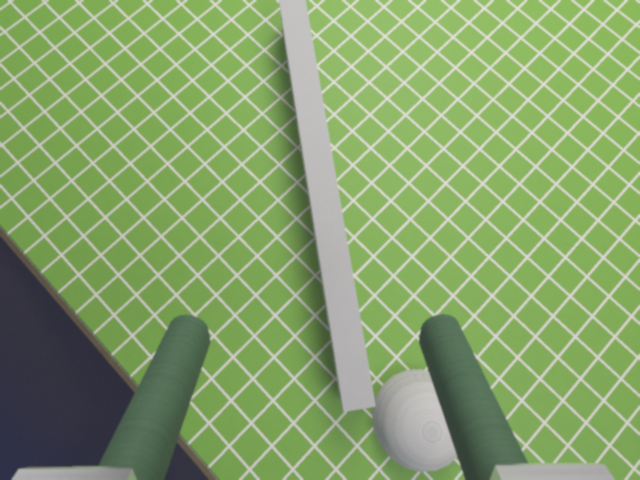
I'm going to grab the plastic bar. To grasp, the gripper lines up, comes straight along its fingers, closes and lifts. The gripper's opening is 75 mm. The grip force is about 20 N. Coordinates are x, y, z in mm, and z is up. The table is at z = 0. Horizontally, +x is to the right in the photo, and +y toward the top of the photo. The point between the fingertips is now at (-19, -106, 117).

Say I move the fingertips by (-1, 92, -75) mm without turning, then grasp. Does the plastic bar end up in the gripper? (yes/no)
no

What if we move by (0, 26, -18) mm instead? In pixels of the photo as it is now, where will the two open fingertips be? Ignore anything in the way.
(225, 266) and (404, 266)

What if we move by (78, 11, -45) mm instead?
(399, 304) and (553, 304)

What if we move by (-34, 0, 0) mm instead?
(112, 333) and (324, 333)

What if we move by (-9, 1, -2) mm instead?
(187, 330) and (394, 330)
